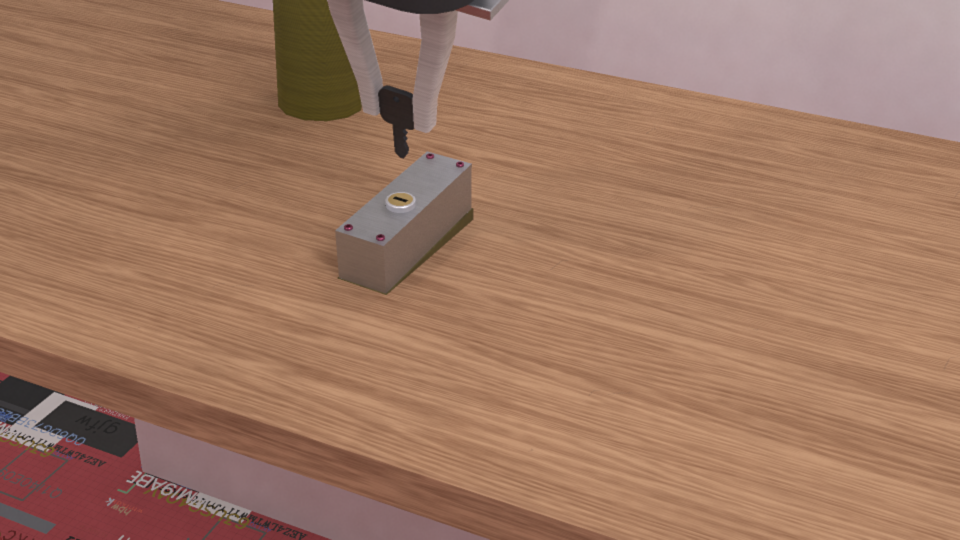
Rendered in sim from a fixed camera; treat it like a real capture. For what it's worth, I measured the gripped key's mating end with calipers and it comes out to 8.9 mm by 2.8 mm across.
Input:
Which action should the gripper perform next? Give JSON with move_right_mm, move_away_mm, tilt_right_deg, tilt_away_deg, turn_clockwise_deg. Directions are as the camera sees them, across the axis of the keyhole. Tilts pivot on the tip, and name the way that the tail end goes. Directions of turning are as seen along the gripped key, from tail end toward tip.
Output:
{"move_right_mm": -2.2, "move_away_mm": -7.0, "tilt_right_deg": 2, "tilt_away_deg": 10, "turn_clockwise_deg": 0}
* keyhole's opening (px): (400, 199)
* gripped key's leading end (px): (402, 156)
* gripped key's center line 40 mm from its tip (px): (398, 101)
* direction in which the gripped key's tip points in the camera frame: [0.01, 0.69, 0.73]
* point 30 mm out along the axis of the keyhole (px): (398, 155)
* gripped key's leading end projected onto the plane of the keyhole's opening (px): (403, 193)
